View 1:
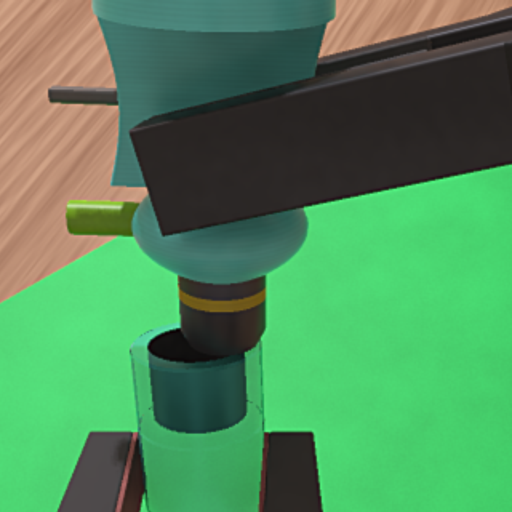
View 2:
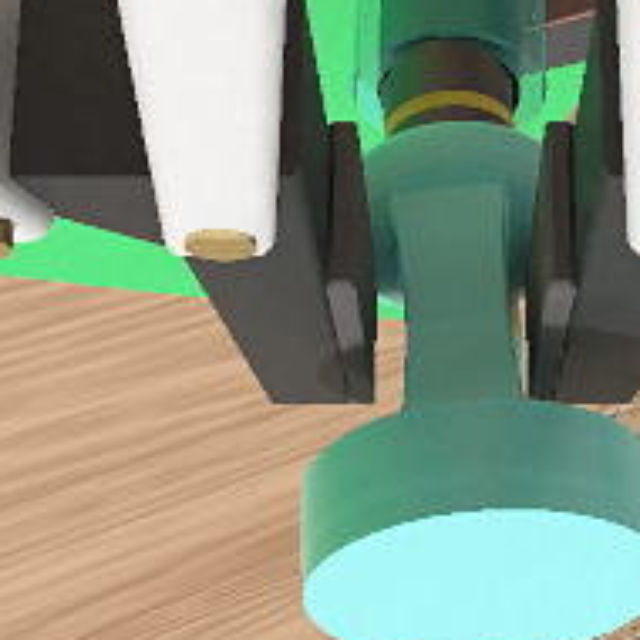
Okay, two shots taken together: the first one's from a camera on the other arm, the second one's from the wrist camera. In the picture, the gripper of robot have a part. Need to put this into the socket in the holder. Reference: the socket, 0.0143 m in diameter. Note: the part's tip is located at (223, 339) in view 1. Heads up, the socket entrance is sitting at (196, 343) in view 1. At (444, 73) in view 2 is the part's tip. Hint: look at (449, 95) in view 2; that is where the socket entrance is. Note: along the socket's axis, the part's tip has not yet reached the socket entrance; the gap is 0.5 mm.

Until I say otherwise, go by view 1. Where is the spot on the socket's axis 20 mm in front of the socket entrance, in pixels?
(187, 210)
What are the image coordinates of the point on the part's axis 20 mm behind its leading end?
(220, 209)
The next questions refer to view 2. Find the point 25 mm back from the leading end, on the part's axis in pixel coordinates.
(461, 286)
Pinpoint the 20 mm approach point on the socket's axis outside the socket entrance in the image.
(449, 265)
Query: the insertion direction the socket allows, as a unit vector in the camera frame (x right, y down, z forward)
[0.00, -0.87, 0.49]
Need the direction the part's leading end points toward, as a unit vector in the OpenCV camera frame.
[-0.06, -0.85, 0.53]
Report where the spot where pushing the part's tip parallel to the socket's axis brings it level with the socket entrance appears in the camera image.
(444, 69)
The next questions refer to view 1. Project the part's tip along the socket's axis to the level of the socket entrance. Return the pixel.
(224, 343)
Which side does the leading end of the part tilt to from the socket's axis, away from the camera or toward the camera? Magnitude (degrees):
Away, 4.1°
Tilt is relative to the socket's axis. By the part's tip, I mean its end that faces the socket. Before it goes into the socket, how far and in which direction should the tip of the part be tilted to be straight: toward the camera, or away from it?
4.1° toward the camera
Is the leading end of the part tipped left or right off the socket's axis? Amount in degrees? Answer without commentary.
Left, 1.4°
